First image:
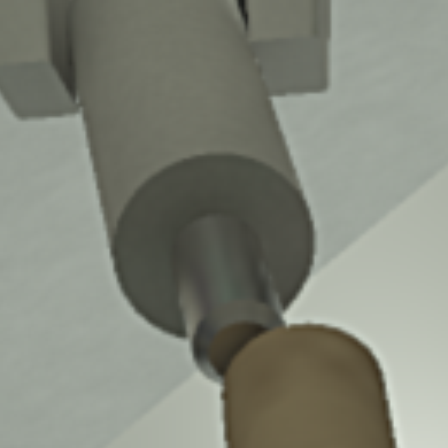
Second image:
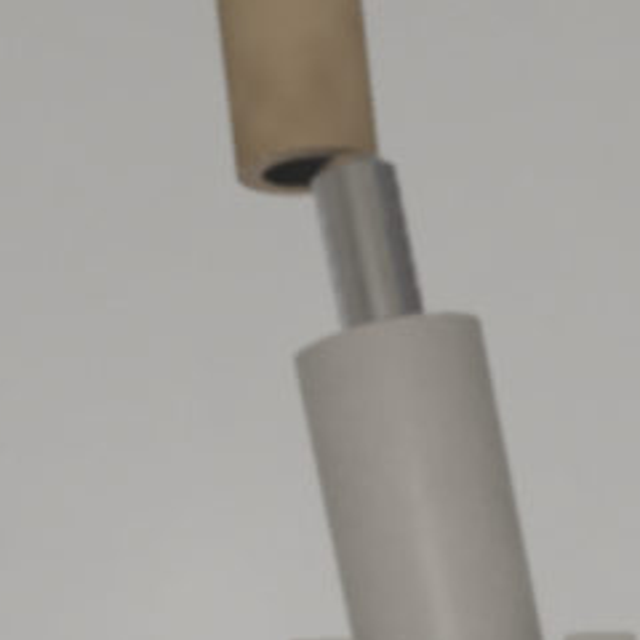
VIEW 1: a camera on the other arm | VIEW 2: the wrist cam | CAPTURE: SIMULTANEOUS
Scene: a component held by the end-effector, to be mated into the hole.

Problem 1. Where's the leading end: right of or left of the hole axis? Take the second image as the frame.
right

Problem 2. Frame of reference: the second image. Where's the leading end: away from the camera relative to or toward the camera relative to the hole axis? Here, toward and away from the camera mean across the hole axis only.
toward

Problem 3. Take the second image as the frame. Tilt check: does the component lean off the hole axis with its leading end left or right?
left

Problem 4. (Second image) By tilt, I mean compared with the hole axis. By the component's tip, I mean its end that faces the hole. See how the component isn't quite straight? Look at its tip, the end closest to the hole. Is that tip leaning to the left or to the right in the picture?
Left
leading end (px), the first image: (242,352)
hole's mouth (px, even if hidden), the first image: (303,395)
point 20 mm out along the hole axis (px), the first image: (278,210)
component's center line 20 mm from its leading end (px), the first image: (194,177)
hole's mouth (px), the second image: (308,171)
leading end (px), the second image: (350,164)
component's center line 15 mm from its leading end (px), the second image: (400,405)
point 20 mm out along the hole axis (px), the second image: (344,486)
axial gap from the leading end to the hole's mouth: 0.0008 m
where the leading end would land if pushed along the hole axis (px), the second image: (349,151)
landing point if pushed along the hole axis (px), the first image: (243,360)
